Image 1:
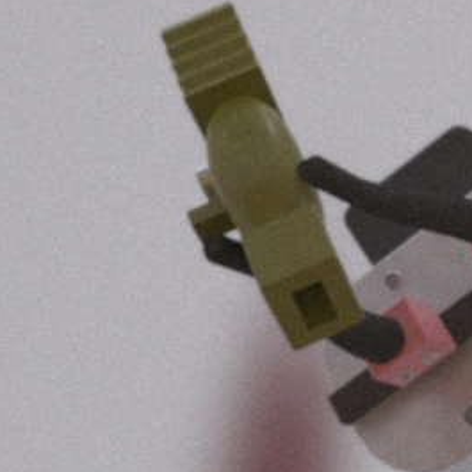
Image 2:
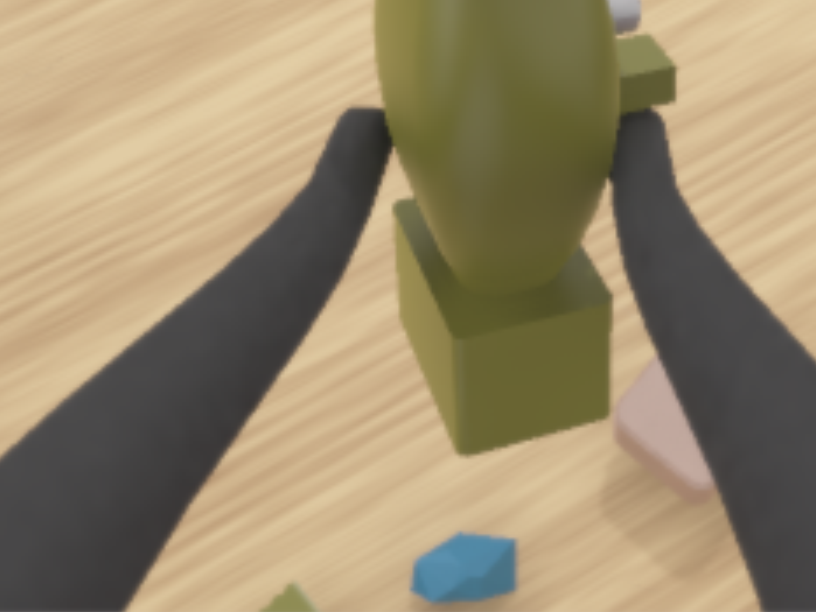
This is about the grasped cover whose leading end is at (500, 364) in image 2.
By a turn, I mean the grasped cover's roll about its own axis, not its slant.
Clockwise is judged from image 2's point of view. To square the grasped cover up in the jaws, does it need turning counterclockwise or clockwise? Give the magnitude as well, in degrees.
clockwise, 21°

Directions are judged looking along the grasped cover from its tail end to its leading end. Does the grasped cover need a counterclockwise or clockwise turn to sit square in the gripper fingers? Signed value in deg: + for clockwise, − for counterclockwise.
+21

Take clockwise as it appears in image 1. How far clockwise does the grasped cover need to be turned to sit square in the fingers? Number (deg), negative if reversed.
-21

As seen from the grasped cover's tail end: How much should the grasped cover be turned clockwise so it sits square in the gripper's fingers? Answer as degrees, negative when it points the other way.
+21
